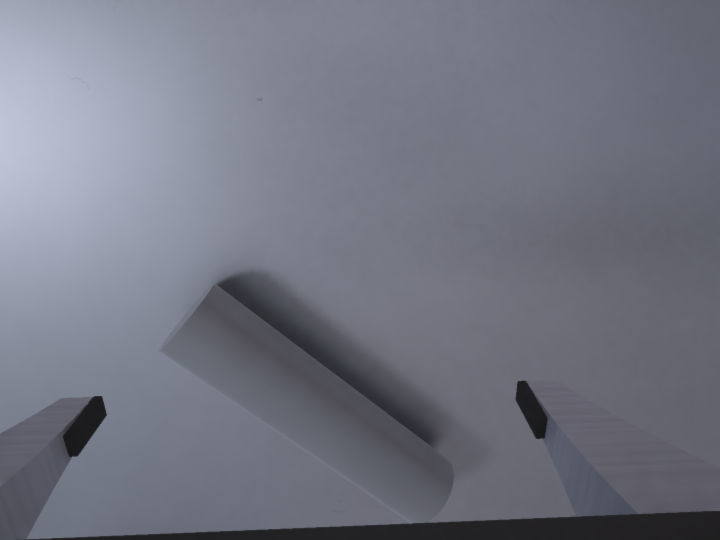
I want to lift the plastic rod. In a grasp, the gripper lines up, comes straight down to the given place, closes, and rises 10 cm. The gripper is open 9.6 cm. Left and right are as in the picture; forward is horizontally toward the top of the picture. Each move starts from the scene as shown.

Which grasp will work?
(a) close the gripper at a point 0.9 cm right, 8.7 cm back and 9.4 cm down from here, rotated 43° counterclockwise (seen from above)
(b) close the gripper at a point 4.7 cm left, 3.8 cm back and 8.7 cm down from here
(a)

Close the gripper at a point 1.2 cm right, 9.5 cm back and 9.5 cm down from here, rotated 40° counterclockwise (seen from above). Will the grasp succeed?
Yes
